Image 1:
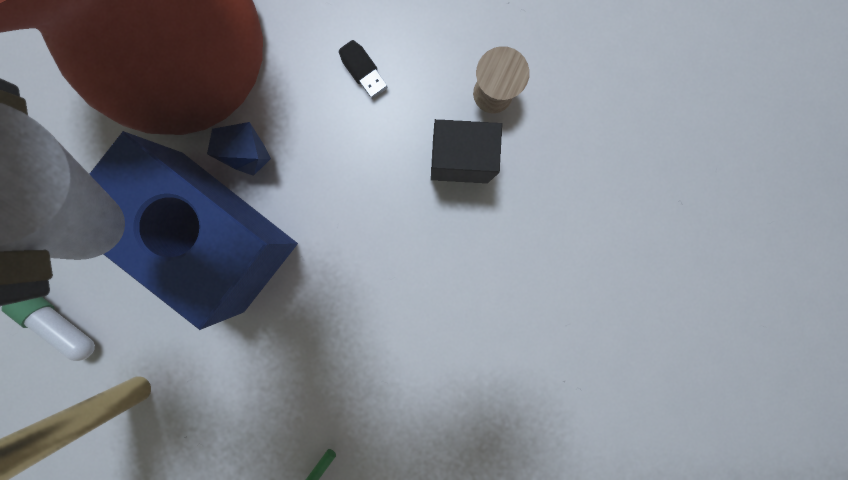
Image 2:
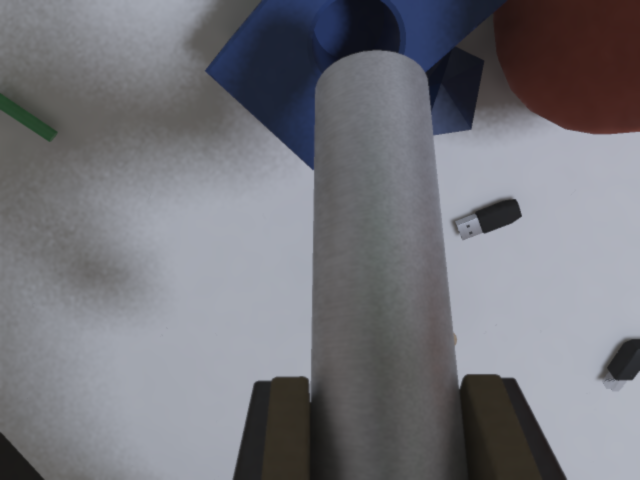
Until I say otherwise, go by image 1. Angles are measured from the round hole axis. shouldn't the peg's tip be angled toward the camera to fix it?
yes

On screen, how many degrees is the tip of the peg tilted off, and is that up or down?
5°, down

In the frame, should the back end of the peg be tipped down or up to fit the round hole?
down

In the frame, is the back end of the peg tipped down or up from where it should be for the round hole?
up
